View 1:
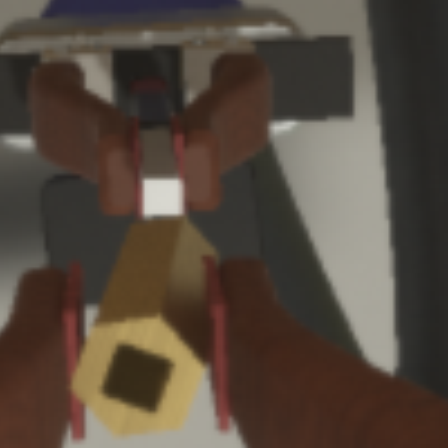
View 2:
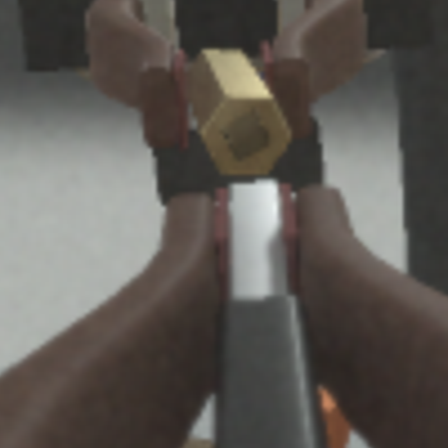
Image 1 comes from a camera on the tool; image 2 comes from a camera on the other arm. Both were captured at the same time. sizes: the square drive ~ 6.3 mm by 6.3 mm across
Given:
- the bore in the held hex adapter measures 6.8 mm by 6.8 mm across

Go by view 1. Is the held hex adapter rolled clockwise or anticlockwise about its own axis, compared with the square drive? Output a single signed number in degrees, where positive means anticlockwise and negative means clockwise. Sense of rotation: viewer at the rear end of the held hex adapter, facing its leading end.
-22
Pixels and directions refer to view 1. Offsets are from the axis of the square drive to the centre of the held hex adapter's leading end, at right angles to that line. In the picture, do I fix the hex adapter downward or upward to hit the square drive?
Fix it upward in the picture.
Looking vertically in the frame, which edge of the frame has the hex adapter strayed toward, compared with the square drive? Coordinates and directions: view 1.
The bottom edge
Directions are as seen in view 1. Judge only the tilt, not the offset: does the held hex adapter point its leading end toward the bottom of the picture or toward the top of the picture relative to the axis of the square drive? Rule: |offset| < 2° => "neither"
neither
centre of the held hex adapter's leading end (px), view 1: [166, 262]
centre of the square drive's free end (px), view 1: [162, 197]
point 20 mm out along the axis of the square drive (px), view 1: [166, 228]
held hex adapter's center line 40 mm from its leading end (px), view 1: [139, 368]
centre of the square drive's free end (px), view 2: [254, 204]
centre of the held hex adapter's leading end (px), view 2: [246, 135]
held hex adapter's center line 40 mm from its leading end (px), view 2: [221, 86]
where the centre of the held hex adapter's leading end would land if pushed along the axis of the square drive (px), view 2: [250, 194]
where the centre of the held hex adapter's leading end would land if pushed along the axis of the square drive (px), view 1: [159, 206]
